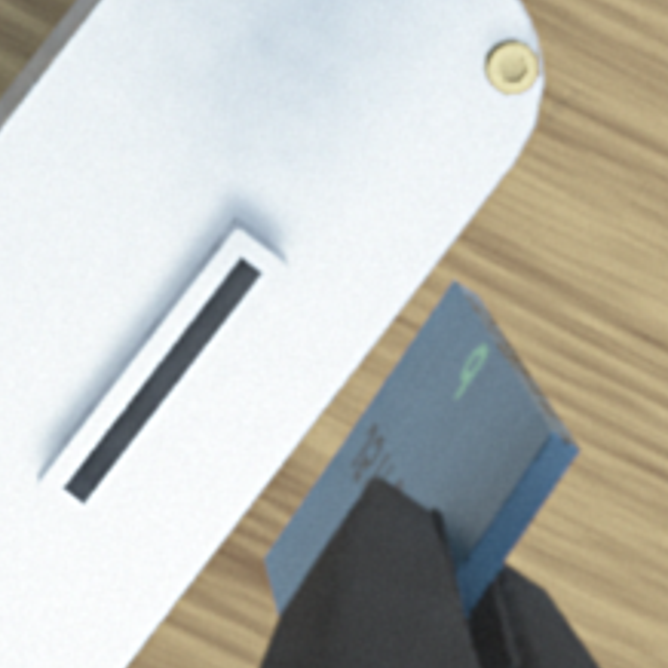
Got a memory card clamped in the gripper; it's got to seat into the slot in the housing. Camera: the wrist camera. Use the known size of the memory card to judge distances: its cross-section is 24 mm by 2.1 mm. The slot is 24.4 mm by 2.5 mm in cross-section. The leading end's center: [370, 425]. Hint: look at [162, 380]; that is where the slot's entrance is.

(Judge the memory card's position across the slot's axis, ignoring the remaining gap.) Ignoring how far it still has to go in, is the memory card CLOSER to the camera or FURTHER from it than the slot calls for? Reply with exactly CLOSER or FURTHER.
CLOSER
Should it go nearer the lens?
No
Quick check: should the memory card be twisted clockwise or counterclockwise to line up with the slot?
clockwise
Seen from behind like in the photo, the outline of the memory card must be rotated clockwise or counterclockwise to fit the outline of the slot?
clockwise
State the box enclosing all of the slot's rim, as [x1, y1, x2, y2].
[60, 255, 264, 506]
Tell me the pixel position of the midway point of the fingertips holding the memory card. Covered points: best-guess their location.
[436, 560]
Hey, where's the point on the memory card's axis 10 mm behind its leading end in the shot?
[392, 475]
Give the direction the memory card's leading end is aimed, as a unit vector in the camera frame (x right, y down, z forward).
[-0.10, -0.04, 0.99]
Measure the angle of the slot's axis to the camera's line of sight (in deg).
17
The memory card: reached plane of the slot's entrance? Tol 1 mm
no
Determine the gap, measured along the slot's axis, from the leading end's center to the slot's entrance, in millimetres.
26.6
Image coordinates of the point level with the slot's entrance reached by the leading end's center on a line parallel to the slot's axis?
[341, 322]
